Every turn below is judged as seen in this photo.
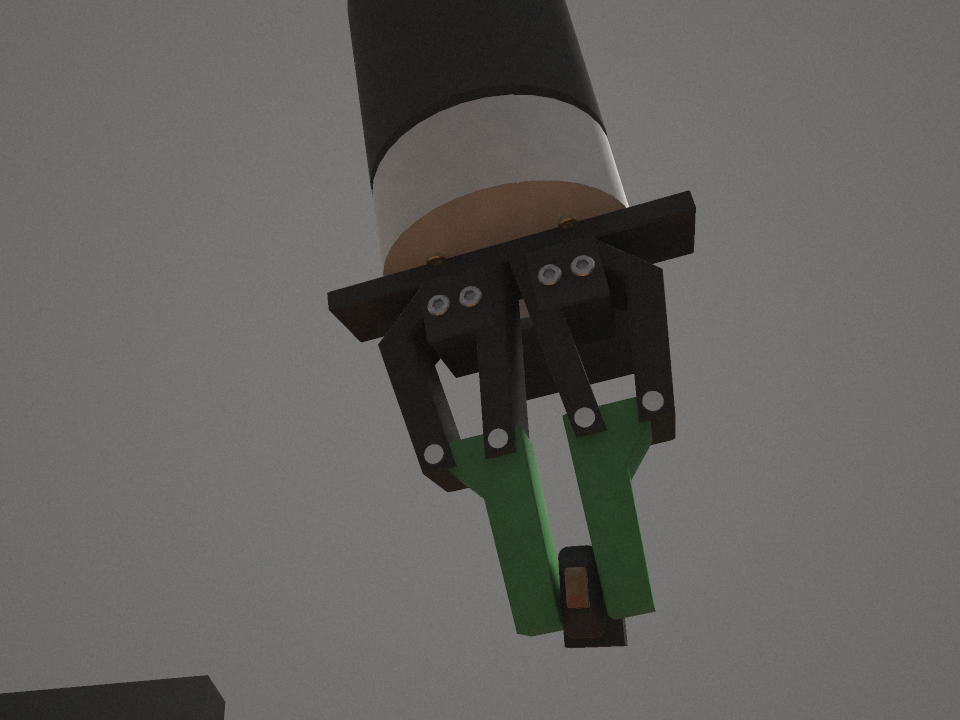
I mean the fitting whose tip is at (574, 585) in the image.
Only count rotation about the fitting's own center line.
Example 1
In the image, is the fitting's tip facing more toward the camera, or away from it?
Toward
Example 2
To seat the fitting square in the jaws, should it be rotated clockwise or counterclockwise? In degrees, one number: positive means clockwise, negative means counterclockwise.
-8
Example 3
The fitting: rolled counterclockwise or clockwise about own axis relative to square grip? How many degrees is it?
8 deg clockwise
